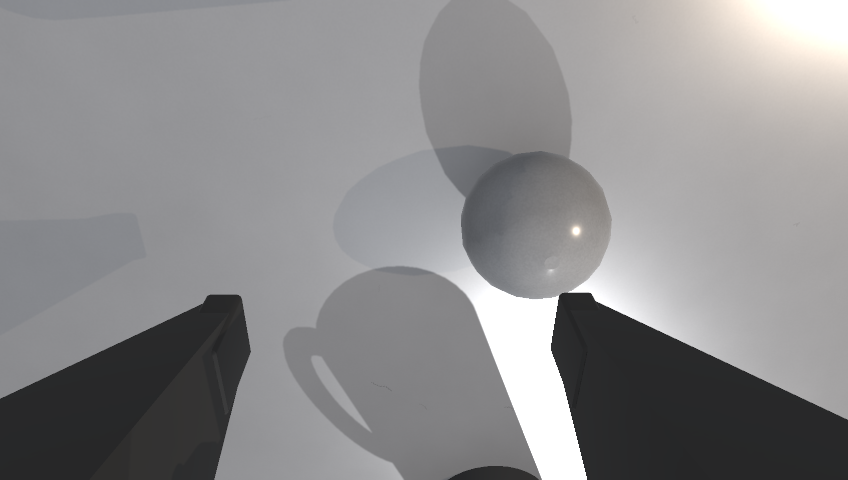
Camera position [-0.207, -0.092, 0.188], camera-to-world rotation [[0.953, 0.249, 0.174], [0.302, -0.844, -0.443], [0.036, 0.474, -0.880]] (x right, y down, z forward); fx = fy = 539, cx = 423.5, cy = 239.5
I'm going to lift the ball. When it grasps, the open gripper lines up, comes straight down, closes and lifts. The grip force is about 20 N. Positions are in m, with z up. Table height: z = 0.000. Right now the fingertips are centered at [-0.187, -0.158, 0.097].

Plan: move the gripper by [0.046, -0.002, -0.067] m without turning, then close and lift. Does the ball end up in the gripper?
Yes

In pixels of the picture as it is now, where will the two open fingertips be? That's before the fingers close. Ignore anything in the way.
[438, 236] and [628, 235]

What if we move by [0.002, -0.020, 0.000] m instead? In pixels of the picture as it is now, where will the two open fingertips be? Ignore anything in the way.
[244, 395] and [528, 391]

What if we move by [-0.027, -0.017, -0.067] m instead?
[208, 217] and [407, 217]

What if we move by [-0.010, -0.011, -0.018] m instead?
[216, 305] and [479, 303]

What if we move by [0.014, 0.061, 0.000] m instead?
[393, 49] and [780, 54]
